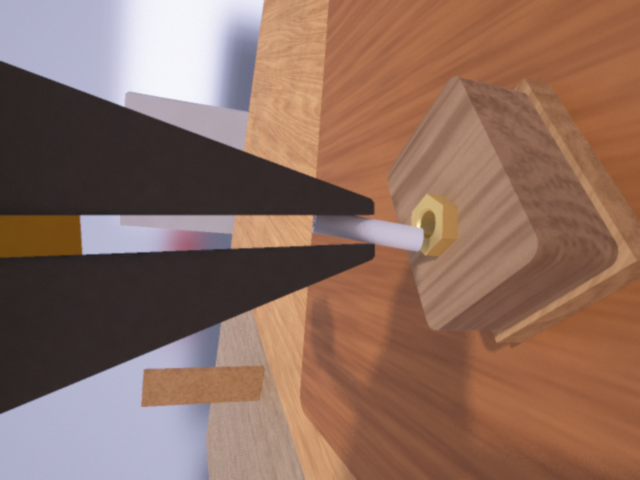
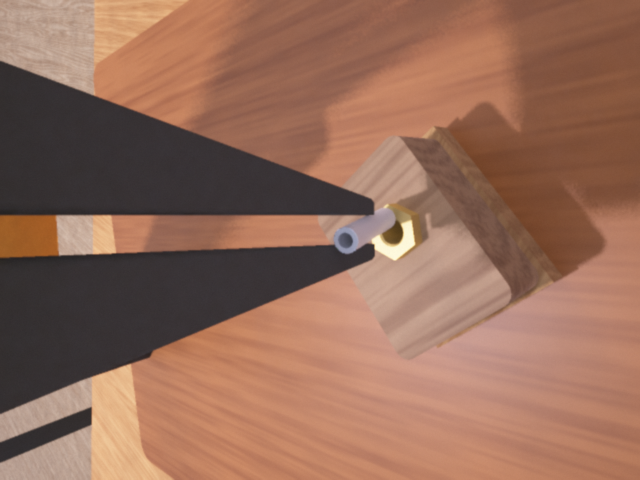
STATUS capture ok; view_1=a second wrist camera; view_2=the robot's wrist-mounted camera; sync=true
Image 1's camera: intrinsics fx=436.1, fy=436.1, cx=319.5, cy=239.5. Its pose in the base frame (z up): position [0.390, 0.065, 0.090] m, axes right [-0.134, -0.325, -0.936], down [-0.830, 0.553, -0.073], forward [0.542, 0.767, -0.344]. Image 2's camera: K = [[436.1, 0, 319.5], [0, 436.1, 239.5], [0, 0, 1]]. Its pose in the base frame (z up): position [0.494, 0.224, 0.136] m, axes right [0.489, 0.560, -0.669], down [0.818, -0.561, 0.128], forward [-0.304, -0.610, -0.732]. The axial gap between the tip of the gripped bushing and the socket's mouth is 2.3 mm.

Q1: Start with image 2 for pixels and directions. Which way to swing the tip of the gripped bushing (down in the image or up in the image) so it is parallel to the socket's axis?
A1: Down

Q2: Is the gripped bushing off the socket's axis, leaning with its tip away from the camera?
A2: Yes

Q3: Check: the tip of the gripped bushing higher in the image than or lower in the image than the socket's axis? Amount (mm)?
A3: Higher, 4.8 mm

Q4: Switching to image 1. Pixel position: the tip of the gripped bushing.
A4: (419,239)

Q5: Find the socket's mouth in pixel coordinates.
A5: (426,224)

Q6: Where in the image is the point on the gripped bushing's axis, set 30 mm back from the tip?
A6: (319,221)

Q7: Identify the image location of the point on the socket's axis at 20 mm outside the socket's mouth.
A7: (365,218)

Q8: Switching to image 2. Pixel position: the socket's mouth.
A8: (391,232)

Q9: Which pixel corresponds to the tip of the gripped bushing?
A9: (384,218)

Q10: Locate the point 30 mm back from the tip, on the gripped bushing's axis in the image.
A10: (348,239)

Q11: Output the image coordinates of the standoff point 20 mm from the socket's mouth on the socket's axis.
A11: (353,240)

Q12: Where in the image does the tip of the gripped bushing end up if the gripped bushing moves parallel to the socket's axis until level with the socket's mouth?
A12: (388,217)

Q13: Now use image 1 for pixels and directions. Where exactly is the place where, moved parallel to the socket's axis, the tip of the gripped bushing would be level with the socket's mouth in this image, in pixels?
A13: (425,240)
